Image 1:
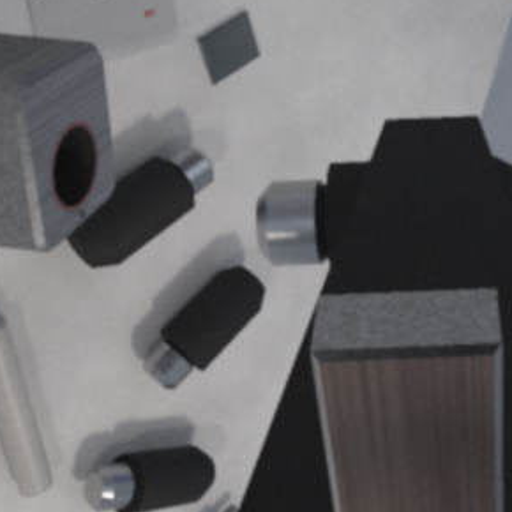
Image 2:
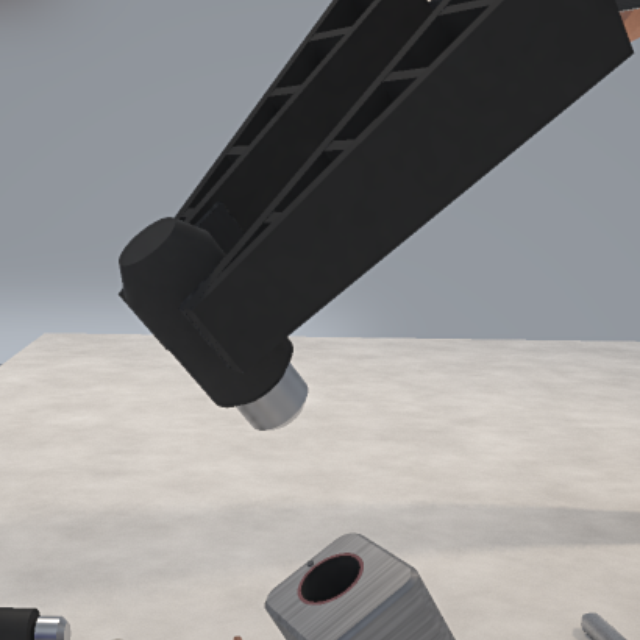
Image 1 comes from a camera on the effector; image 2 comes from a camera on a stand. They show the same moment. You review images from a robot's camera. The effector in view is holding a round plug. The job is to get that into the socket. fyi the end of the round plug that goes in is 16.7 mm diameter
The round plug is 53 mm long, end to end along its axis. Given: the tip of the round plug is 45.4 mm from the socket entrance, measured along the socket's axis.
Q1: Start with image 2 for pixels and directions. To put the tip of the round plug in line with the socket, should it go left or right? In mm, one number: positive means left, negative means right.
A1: 11.8
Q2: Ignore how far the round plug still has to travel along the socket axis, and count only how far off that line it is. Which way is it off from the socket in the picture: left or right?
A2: Right
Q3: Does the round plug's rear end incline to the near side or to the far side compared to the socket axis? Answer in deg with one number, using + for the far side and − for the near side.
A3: -7
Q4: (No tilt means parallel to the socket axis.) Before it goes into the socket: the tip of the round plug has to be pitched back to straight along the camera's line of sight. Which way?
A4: Toward the lens
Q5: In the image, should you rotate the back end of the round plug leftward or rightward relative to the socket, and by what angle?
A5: Rightward, 8°
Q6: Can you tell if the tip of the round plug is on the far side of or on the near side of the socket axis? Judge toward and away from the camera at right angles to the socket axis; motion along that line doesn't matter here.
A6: far side
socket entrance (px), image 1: (75, 166)
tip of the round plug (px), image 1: (262, 224)
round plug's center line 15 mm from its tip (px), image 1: (338, 220)
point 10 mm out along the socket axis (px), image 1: (119, 171)
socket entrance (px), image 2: (330, 578)
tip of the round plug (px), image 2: (284, 411)
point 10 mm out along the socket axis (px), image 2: (313, 550)
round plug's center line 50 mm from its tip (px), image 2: (155, 252)
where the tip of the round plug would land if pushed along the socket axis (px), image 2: (364, 547)
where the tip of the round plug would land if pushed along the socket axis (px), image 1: (44, 198)
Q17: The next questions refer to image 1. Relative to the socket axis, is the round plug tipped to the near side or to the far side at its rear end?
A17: far side
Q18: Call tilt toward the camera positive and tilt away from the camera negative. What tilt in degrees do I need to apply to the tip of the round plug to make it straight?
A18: -6°
